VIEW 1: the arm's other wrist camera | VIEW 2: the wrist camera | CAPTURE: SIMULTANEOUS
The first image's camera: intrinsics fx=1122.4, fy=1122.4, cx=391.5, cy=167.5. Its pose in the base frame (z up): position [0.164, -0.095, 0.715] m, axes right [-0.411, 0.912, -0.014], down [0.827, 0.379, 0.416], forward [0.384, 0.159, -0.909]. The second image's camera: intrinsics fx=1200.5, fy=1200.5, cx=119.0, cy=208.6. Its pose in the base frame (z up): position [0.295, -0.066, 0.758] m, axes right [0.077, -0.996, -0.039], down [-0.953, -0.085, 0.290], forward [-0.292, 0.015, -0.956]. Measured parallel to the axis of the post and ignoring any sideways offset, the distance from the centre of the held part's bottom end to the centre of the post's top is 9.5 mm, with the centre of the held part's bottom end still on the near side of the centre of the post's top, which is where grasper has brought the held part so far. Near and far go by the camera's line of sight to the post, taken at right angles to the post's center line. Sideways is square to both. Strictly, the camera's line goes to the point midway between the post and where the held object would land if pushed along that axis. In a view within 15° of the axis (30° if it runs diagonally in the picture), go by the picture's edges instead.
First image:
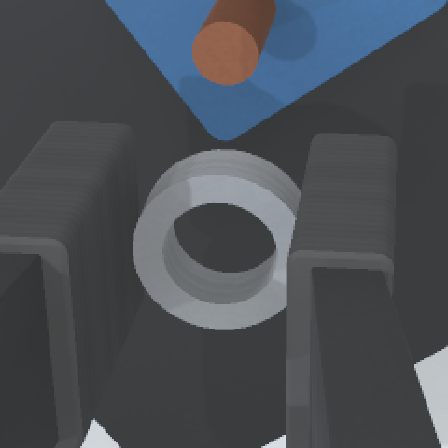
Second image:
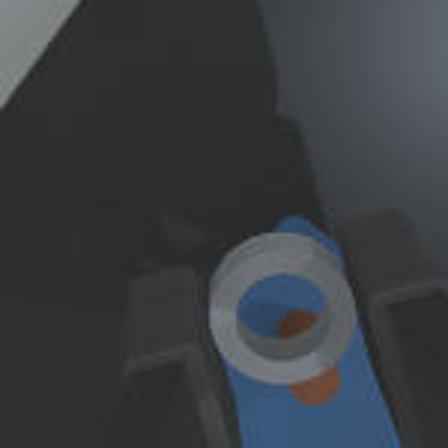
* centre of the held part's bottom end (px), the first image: (228, 225)
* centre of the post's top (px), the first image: (225, 53)
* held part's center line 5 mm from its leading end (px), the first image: (223, 243)
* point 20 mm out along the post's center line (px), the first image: (198, 113)
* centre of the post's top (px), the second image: (314, 381)
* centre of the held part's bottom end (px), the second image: (279, 297)
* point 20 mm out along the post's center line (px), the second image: (330, 440)
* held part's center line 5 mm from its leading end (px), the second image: (281, 310)
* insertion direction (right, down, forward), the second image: [0.04, -0.29, 0.96]
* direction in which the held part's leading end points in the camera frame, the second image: [0.06, -0.31, 0.95]
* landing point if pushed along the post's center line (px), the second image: (273, 275)
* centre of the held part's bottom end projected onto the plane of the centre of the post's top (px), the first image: (238, 192)
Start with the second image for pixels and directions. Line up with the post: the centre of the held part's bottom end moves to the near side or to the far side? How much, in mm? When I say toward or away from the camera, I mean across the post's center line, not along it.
19 mm to the far side
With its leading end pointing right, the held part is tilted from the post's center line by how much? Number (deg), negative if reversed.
+1.5
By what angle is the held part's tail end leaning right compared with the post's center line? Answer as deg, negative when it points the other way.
-1.5
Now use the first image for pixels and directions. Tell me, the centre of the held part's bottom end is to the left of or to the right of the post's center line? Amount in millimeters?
8 mm right
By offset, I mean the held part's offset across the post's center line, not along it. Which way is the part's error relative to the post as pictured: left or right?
Right
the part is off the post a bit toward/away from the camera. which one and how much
away, 18 mm
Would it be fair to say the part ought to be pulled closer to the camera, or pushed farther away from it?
pulled
